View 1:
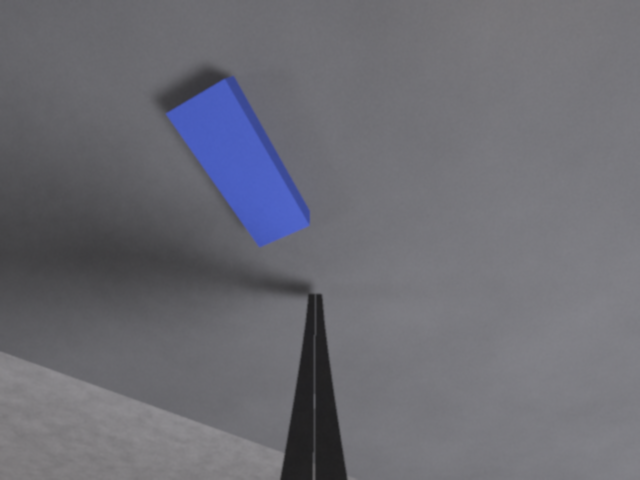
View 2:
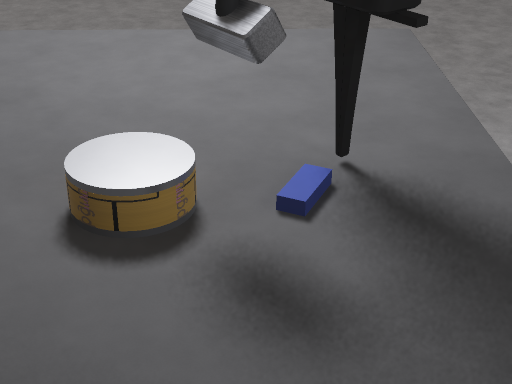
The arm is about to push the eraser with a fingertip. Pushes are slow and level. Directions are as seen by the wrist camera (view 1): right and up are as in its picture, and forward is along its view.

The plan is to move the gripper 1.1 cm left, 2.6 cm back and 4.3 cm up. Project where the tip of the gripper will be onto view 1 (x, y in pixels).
(283, 191)

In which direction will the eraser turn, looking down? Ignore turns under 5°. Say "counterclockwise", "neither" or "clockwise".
counterclockwise
